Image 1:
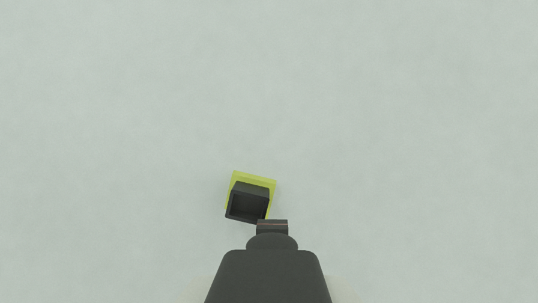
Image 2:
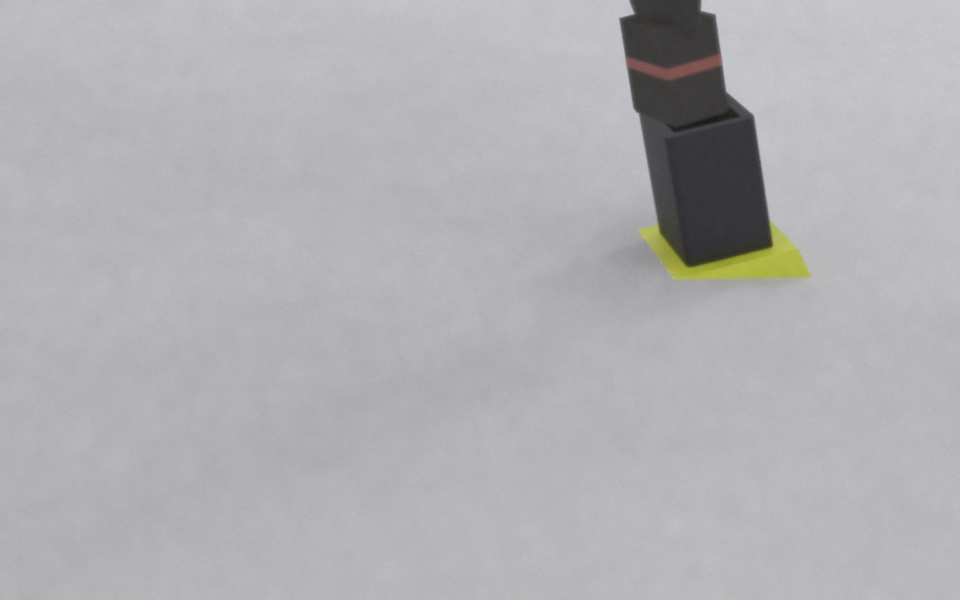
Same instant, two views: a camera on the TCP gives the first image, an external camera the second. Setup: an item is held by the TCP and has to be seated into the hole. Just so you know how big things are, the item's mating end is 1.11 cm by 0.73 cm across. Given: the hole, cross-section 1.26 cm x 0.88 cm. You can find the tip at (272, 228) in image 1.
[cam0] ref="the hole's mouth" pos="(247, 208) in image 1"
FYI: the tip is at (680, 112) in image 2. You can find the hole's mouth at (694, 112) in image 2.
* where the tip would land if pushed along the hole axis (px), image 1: (272, 224)
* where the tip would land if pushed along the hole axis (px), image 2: (685, 142)
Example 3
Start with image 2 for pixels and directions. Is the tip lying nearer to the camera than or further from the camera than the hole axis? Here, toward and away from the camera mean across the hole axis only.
nearer
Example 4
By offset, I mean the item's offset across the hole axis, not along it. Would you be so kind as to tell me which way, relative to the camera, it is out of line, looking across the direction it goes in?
Toward the camera
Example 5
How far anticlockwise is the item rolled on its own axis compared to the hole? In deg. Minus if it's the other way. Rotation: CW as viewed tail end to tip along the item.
+13.5
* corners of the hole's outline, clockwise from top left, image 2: (649, 107), (713, 92), (741, 116), (674, 133)
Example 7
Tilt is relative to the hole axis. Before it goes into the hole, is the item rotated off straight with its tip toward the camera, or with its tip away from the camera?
It's rotated with its tip toward the camera.
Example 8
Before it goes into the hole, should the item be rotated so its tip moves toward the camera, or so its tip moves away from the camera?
It should be rotated so its tip moves away from the camera.
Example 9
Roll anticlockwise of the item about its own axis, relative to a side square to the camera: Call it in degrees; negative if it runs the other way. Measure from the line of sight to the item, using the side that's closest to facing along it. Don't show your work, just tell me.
+26.0
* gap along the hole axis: 4.0 mm
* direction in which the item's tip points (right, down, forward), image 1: [0.02, -0.07, 1.00]
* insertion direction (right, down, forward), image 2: [0.20, 0.91, 0.37]
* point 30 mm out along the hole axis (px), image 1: (239, 237)
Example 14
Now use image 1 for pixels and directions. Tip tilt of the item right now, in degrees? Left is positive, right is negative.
-1.6°
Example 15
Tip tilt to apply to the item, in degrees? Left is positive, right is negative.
+1.6°
